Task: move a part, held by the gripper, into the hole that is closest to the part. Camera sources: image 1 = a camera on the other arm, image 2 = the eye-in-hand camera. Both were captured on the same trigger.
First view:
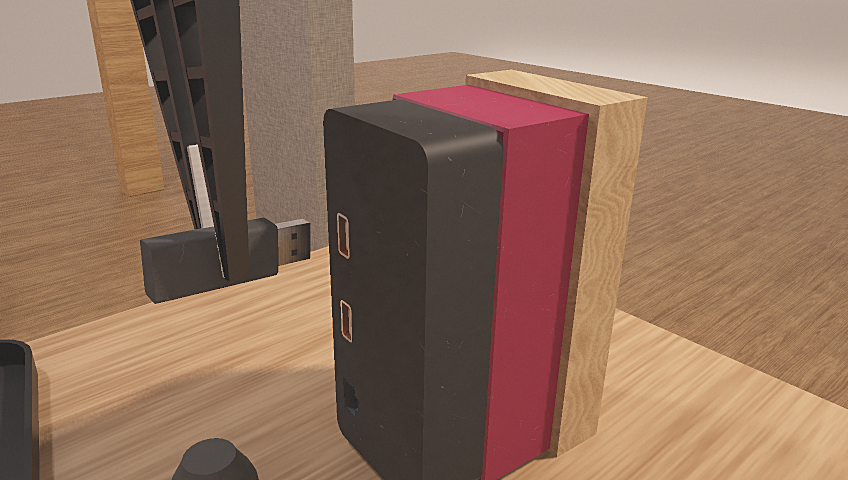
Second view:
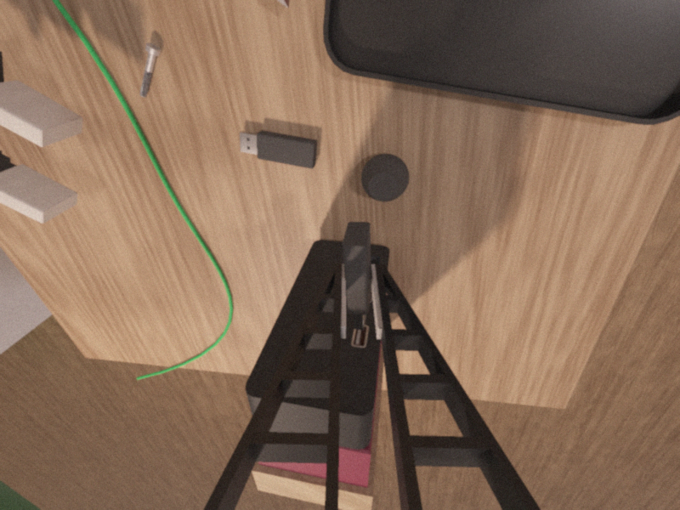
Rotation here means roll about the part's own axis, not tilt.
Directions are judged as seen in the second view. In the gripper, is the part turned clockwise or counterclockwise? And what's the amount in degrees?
Clockwise, 9°
